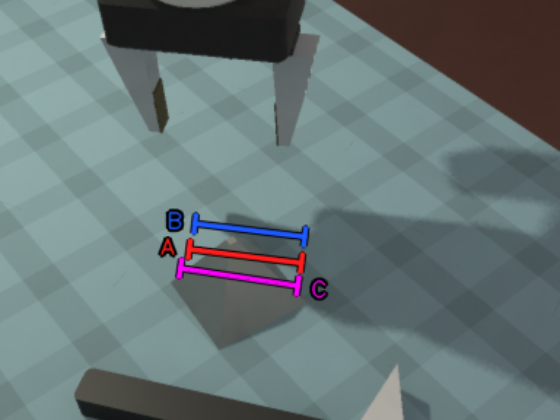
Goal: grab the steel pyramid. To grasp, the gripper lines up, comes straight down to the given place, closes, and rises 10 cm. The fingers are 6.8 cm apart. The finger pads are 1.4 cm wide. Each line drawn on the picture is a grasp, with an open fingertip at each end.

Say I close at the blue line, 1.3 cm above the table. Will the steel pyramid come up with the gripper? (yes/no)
no
